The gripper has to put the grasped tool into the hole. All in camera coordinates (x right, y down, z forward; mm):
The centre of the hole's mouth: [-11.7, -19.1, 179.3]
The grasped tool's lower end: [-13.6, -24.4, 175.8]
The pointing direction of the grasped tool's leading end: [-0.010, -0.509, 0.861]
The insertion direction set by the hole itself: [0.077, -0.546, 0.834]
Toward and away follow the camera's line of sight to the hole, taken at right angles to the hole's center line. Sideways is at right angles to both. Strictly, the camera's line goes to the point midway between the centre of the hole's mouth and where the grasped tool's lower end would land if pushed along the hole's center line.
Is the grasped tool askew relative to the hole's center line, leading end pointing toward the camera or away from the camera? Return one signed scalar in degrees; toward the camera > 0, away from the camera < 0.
-4.0

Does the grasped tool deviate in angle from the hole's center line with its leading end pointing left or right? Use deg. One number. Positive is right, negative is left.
-4.0

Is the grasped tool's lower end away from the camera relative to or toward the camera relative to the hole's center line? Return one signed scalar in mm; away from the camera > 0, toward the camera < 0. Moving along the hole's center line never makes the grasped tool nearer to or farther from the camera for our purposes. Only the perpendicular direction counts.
-5.5

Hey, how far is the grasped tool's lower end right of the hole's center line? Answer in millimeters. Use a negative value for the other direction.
-3.8
